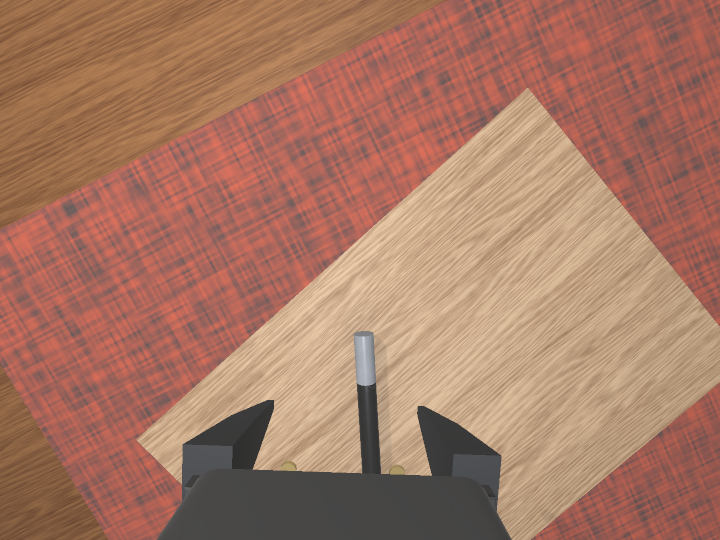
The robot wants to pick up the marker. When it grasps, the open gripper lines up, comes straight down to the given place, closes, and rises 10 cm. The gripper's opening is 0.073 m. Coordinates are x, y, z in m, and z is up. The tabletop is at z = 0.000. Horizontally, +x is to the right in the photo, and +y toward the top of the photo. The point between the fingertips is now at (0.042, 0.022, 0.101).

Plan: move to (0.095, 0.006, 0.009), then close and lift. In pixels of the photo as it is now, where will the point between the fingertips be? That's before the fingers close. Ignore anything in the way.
(413, 366)

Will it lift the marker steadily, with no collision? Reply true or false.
false
